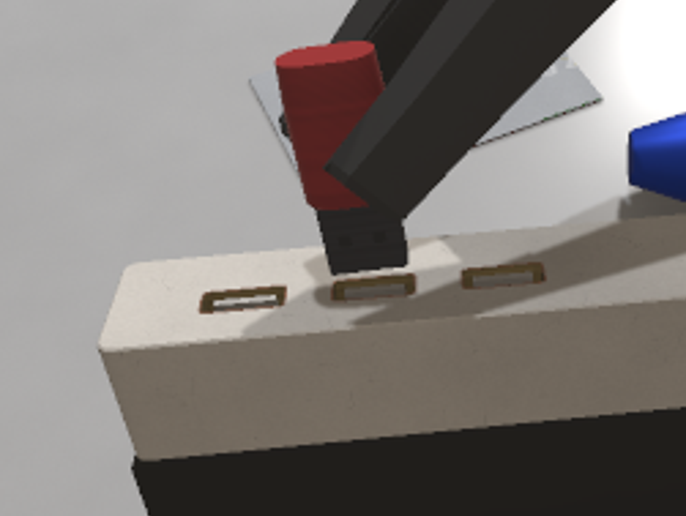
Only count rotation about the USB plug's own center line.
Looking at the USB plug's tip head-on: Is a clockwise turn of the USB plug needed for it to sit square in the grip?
Yes
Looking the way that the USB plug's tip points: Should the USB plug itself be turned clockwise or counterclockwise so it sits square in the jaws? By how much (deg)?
Counterclockwise, 29 degrees
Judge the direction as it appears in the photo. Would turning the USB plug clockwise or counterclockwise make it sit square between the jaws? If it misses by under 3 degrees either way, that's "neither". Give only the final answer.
Counterclockwise
